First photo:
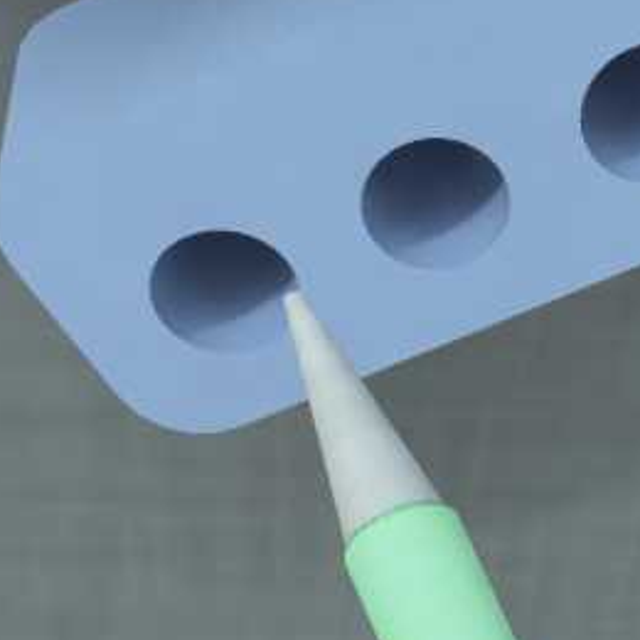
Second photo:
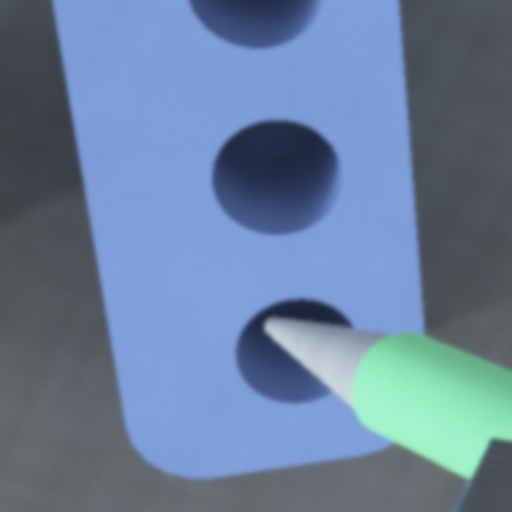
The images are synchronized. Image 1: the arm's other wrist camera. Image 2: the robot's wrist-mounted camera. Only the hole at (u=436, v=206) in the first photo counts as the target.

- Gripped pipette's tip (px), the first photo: (293, 297)
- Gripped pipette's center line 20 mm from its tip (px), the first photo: (363, 453)
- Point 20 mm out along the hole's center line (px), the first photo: (453, 312)
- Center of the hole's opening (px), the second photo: (278, 178)
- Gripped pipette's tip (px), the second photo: (272, 325)
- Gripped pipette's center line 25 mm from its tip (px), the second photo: (374, 371)
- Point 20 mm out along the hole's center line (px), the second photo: (285, 237)
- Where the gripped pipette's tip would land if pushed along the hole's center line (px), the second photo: (269, 291)
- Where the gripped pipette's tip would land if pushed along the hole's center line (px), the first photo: (290, 242)
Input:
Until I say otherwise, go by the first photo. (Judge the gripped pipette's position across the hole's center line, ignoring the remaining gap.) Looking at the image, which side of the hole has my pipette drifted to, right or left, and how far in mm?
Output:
Left, 16.3 mm
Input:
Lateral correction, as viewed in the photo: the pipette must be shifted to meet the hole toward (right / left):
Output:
Right
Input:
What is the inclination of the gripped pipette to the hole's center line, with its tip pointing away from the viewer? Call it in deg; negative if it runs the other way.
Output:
-22
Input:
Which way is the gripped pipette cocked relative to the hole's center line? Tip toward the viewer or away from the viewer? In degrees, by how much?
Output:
22° toward
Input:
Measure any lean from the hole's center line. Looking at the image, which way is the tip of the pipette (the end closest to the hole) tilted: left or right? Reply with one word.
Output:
left
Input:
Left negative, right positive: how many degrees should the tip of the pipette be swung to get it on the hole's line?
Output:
17°
